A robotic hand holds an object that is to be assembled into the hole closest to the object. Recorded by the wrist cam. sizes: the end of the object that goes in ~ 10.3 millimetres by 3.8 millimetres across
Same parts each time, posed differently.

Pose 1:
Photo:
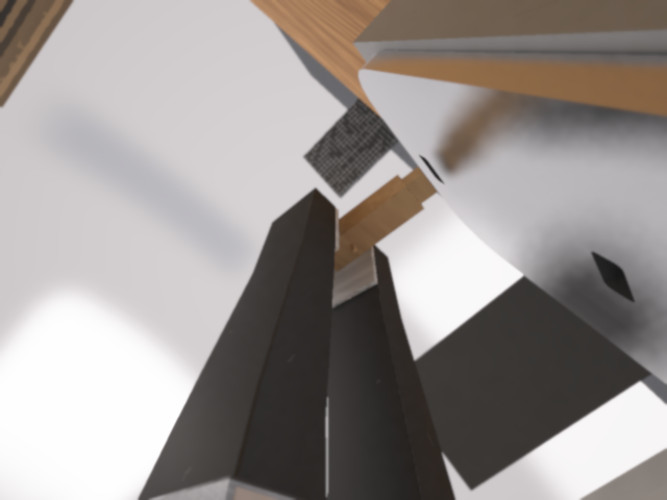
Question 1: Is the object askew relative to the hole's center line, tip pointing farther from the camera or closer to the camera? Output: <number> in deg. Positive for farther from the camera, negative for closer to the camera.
-9.6
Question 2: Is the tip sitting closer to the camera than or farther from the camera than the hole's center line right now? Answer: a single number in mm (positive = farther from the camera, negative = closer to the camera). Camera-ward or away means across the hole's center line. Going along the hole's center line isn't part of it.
-1.6
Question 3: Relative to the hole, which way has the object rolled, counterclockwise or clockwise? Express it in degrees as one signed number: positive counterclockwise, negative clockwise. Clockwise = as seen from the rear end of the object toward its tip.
-9.2
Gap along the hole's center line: 2.8 mm

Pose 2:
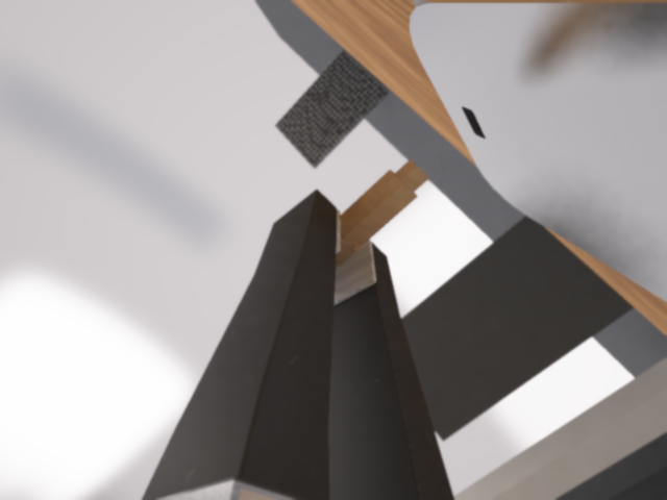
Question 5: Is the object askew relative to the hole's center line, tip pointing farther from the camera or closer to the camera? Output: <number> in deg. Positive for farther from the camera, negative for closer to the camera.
-11.2
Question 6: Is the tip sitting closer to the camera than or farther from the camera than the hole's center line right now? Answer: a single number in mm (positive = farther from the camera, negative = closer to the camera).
-2.4
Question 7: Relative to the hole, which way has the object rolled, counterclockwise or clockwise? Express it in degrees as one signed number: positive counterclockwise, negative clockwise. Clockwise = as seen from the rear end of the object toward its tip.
-19.9
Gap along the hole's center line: 19.3 mm

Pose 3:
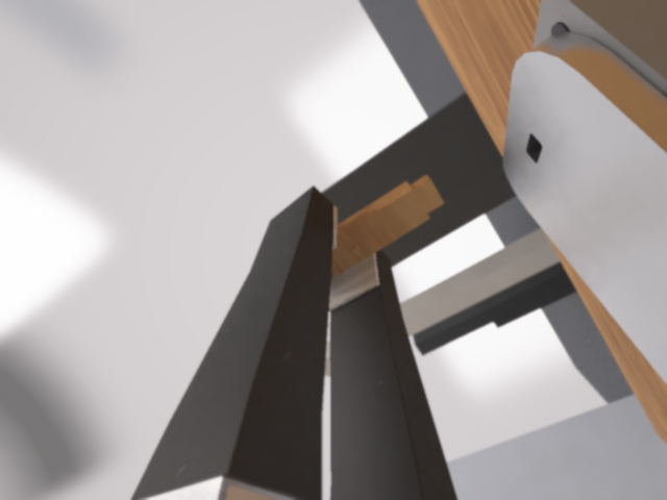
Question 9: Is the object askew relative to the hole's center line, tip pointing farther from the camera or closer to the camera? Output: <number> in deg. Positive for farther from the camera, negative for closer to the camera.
0.0
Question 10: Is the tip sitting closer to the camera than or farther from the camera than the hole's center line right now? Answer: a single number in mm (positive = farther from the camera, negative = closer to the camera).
1.6
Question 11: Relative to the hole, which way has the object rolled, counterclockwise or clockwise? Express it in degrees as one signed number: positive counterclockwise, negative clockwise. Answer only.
36.0
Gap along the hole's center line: 26.7 mm

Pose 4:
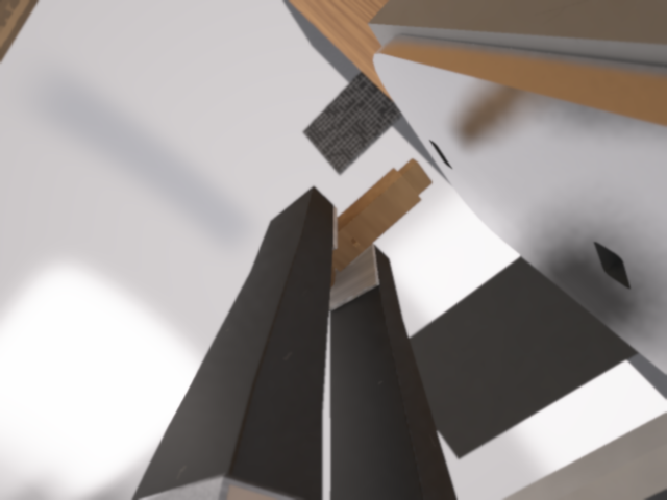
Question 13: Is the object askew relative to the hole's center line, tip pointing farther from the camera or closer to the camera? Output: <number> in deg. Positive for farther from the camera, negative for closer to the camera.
0.0
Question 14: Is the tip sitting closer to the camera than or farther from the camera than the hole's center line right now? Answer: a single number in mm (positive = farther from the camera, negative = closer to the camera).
0.0
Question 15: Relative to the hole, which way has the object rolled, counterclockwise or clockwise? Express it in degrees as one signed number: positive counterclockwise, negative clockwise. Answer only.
0.0
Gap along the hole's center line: 6.7 mm
